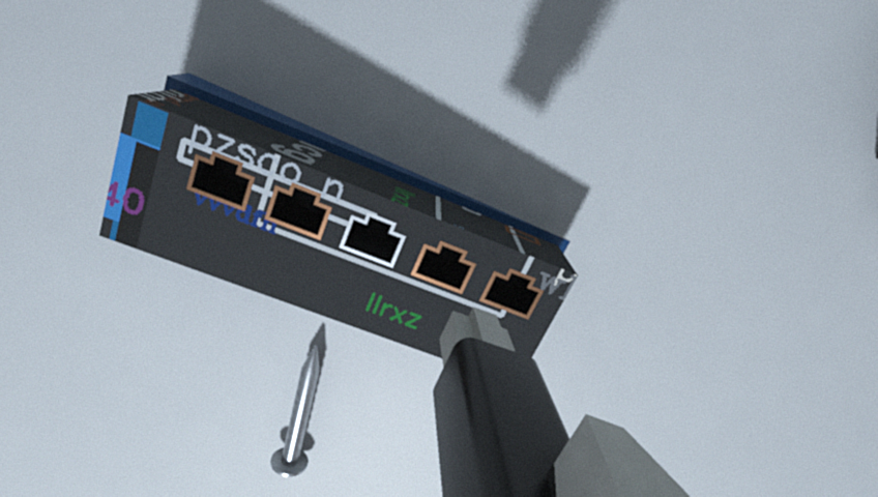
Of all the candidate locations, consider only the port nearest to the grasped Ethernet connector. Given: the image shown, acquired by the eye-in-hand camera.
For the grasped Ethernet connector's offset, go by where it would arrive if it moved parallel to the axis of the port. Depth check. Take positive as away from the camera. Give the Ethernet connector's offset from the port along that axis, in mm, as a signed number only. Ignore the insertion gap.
+2.5

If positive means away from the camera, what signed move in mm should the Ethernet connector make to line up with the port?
-2.5 mm

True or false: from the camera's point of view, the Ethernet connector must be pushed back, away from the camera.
False

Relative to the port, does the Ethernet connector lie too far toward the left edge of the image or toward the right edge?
It lies too far toward the right edge.

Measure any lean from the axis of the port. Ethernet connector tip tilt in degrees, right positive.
-3

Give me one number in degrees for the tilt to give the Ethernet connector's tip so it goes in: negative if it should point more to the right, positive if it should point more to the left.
-3°
